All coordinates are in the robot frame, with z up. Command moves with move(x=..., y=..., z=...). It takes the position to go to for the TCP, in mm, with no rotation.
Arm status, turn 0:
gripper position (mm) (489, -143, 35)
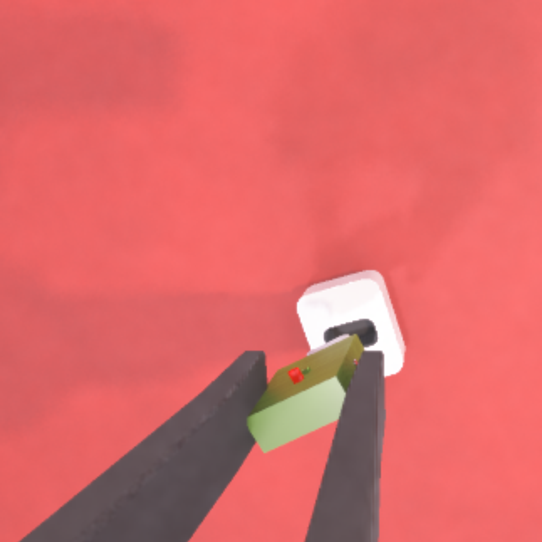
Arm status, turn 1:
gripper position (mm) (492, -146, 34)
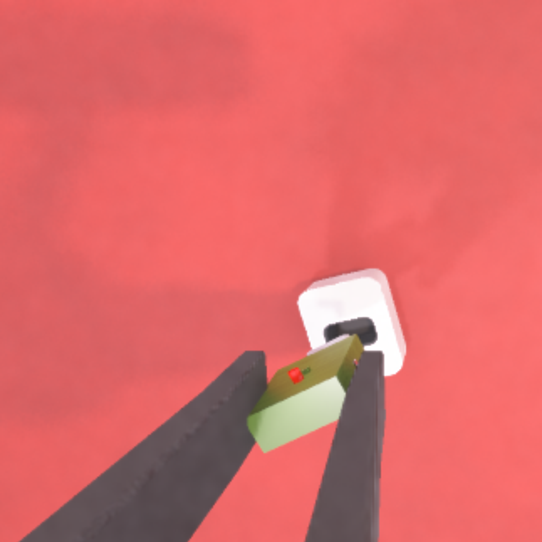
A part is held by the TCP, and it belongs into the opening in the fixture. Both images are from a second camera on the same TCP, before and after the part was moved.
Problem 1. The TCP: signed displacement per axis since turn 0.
(3, -3, -1)
